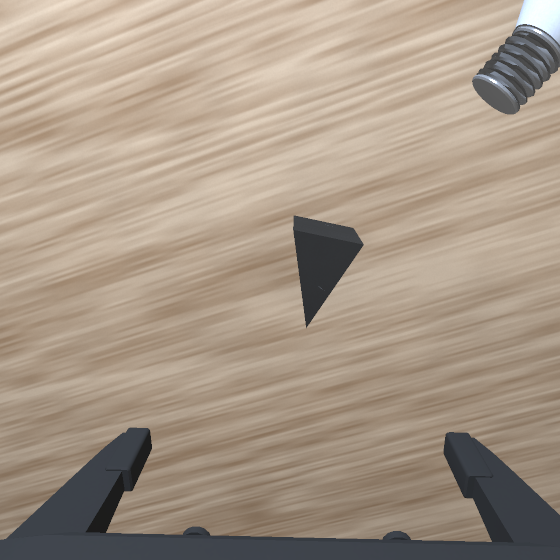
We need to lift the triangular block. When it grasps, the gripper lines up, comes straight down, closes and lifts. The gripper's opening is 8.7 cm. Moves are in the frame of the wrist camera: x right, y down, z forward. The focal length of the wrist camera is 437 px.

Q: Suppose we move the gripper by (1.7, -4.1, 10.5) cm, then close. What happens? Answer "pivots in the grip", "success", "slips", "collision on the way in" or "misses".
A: success
